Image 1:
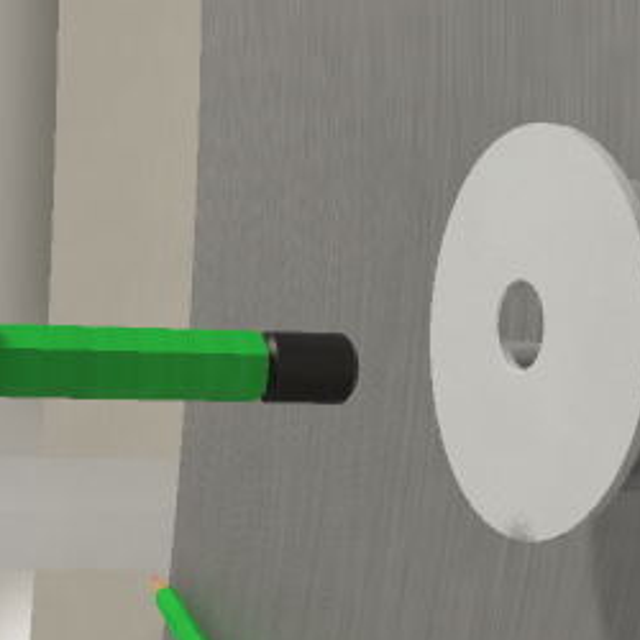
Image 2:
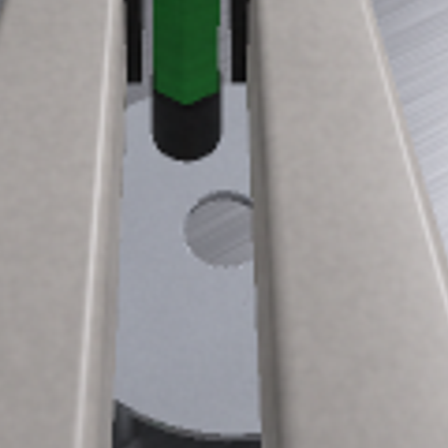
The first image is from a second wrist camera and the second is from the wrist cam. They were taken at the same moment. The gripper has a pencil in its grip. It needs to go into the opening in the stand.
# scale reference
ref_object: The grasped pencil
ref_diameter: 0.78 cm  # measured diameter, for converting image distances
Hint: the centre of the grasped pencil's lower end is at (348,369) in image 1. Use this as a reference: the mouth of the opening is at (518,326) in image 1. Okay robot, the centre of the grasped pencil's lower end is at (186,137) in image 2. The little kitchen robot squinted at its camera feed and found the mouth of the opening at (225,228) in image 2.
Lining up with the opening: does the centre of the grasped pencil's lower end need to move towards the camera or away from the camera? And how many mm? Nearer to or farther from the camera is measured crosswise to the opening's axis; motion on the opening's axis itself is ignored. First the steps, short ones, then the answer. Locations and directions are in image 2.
Image 2: leading end at (186,137), opening at (225,228)
Image 1: leading end at (348,369), opening at (518,326)
Let g be the gap along the axis, d the offset away from image 2's camera, and s the offset to the right in image 2
s ≈ -4.8 mm
In image 2 it looks 9.6 mm out along the axis: 0.54 g + 0.84 d + 0.02 s = 9.6
In image 1 it looks 19.2 mm out along the axis: 0.84 g + 0.43 d - 0.33 s = 19.2
Solving: g = 22.5 mm, d = -2.9 mm
Answer: away, 2.9 mm
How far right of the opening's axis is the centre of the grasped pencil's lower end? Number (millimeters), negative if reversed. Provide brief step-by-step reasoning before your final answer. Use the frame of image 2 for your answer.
Leading end at (186,137), opening at (225,228)
Gap along the axis ≈ 22.4 mm
Pushed straight in, it lands at (186,248)
Its miss has a component of 38.2 px left
Scale that way ≈ 8.04 px/mm
Offset = 38.2 / 8.04 = 4.8 mm
Answer: -4.8
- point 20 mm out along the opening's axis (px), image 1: (371,320)
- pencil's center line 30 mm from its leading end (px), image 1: (88,362)
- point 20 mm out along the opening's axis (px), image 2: (228,130)
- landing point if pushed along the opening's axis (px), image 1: (514,373)
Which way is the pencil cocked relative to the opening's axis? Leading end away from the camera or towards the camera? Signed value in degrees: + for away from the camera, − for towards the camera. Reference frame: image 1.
0
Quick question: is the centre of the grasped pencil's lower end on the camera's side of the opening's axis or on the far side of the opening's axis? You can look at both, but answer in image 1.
far side
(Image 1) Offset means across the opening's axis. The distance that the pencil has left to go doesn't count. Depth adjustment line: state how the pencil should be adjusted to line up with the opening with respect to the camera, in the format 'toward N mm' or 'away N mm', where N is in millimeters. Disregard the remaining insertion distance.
toward 0.8 mm
